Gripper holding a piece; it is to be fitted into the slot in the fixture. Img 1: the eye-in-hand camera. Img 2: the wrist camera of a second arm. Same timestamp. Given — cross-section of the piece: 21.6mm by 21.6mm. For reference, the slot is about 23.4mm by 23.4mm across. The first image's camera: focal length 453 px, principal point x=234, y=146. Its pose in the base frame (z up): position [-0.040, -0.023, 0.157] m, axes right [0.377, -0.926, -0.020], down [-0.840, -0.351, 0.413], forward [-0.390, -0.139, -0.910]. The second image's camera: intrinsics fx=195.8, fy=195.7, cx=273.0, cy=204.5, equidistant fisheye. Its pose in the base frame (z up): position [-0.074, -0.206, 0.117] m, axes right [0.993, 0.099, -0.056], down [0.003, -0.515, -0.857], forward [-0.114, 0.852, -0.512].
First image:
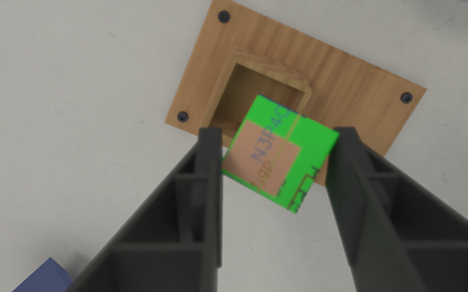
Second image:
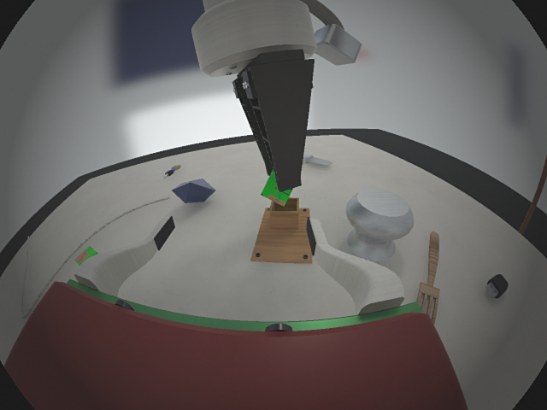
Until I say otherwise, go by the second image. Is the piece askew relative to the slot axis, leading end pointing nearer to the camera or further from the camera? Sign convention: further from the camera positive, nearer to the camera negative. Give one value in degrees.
-18

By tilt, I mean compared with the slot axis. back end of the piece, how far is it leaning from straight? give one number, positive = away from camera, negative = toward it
+18°

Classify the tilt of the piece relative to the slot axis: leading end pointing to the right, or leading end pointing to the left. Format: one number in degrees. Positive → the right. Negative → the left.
-29

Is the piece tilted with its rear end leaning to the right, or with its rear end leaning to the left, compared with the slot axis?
Right

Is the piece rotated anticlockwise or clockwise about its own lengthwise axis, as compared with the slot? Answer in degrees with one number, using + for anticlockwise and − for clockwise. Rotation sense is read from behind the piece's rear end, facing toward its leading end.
-3

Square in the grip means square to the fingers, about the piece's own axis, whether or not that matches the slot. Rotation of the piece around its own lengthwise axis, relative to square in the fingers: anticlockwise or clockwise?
Clockwise

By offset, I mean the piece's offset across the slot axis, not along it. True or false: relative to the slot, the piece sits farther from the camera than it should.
False
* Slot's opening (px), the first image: x=255, y=110
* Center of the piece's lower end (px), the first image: x=280, y=165
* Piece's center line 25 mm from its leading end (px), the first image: x=277, y=154
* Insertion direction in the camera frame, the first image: [0.02, -0.41, 0.91]
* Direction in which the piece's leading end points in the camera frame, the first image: [0.13, 0.15, 0.98]
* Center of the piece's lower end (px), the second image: x=273, y=198
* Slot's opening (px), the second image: x=284, y=204
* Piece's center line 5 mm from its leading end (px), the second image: x=276, y=193
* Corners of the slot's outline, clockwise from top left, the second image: x=274, y=198, x=297, y=198, x=296, y=211, x=271, y=210
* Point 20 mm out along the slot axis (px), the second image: x=284, y=185
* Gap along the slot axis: 12.8 mm
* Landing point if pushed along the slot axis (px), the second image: x=274, y=211
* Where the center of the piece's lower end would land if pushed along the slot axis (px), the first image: x=277, y=147

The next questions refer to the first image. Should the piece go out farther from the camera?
No

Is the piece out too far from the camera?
Yes

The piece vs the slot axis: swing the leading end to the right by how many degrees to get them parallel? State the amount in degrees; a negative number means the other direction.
-2

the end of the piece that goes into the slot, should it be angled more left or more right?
left
